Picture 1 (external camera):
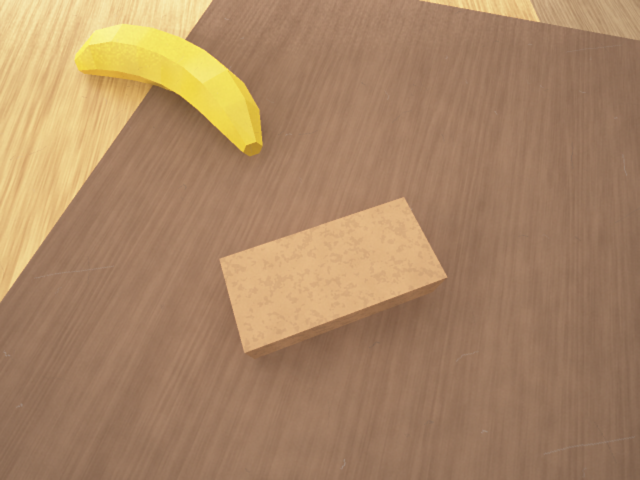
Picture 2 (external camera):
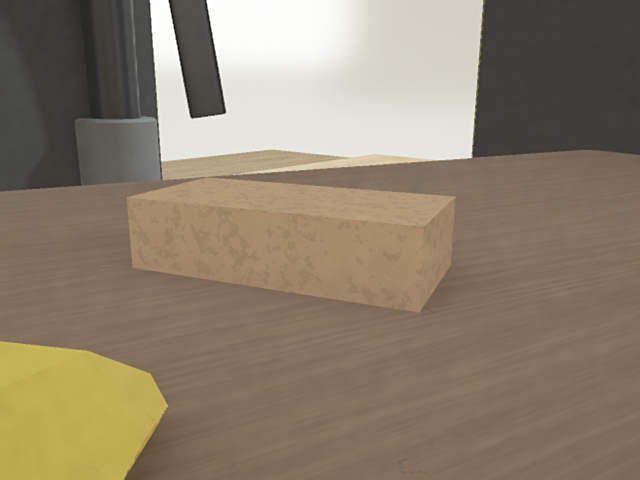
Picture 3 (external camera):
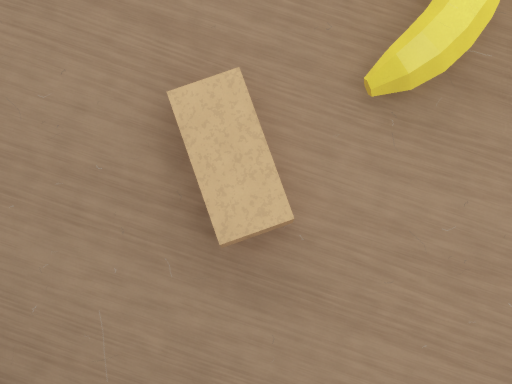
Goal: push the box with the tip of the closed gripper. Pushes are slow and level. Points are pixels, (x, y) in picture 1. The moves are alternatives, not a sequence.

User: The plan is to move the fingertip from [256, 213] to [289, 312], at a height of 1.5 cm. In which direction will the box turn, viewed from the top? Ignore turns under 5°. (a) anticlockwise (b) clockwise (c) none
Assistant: a

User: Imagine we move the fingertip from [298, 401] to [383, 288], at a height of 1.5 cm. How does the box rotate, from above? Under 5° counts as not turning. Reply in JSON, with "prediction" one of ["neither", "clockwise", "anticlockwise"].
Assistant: {"prediction": "anticlockwise"}

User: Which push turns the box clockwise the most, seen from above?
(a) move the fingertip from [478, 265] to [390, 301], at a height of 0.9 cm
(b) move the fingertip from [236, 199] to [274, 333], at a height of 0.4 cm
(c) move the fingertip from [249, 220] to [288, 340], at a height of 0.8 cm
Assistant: (a)

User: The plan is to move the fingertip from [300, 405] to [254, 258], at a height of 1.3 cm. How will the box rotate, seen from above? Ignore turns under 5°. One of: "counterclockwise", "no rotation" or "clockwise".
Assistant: clockwise

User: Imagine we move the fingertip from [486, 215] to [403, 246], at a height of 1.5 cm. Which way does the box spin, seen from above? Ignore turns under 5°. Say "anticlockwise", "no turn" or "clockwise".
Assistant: no turn

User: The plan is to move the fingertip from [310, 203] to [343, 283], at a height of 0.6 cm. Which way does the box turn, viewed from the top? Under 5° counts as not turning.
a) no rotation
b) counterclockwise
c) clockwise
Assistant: c

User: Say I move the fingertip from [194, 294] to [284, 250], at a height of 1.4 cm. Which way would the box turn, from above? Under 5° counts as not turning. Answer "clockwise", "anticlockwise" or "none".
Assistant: clockwise

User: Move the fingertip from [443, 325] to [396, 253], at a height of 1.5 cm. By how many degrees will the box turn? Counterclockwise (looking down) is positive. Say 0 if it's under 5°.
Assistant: 28

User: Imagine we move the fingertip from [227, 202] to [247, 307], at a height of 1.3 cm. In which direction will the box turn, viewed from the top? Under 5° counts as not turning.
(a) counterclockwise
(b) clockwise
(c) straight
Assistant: a

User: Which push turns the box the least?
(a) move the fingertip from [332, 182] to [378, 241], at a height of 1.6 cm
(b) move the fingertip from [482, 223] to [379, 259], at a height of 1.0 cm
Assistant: (b)

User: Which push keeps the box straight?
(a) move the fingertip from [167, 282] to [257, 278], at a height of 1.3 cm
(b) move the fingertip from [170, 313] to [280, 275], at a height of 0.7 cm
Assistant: (a)
